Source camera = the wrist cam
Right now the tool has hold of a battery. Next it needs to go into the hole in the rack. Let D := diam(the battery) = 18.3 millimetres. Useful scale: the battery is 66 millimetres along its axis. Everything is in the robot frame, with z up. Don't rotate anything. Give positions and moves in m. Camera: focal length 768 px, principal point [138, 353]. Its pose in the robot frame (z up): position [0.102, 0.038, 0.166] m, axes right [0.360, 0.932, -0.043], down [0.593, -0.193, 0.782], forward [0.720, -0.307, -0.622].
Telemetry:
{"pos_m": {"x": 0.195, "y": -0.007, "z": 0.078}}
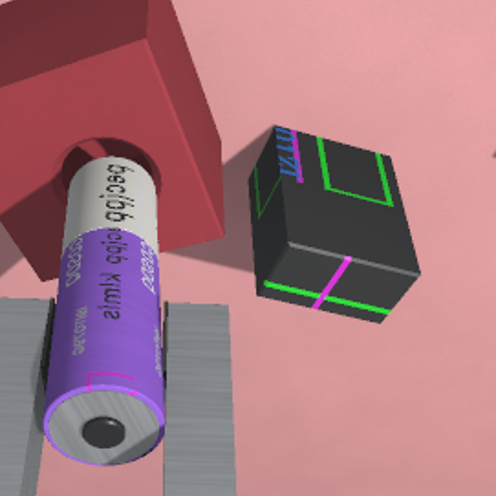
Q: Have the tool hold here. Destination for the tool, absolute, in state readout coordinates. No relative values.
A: {"x": 0.195, "y": -0.007, "z": 0.078}
